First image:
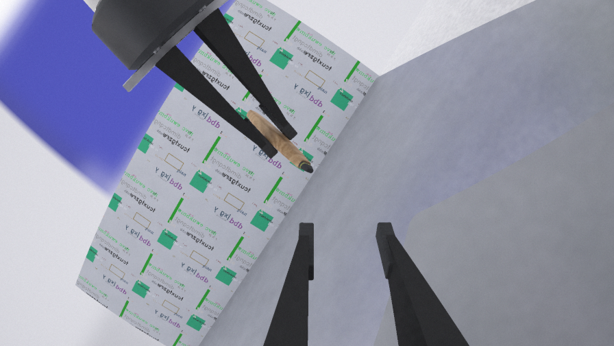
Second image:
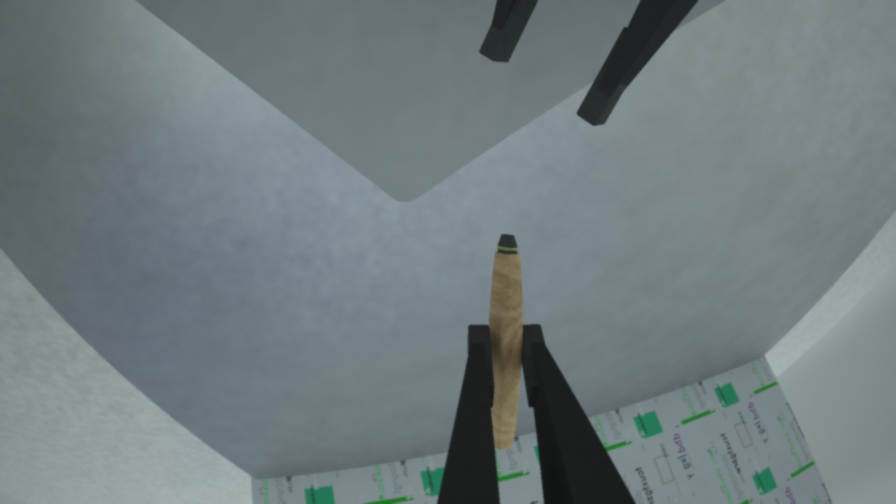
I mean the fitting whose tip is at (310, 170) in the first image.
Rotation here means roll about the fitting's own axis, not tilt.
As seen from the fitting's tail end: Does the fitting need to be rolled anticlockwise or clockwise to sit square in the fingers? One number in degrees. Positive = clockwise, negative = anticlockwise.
-18
